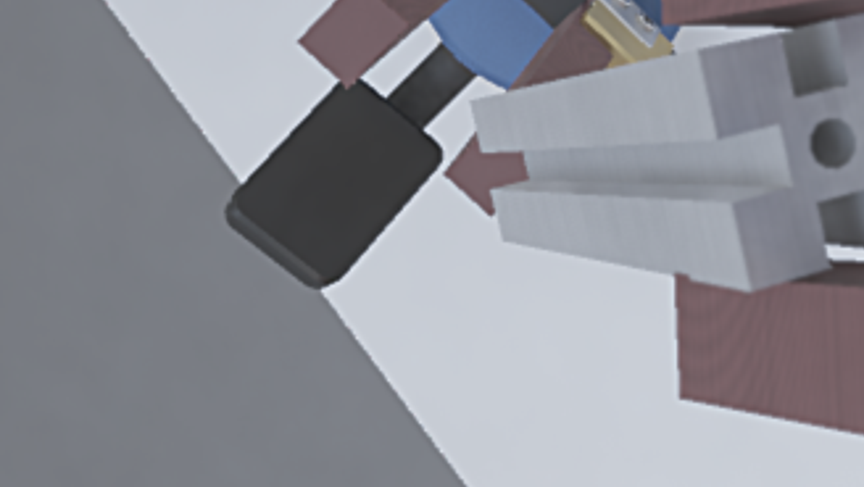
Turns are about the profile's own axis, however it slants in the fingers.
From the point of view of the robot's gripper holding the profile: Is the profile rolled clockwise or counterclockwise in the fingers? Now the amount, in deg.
11° counterclockwise

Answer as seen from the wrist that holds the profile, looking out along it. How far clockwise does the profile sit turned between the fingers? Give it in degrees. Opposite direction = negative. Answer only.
-11

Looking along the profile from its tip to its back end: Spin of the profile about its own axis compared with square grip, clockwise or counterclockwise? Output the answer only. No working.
Clockwise

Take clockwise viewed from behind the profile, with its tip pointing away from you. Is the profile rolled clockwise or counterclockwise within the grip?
Counterclockwise
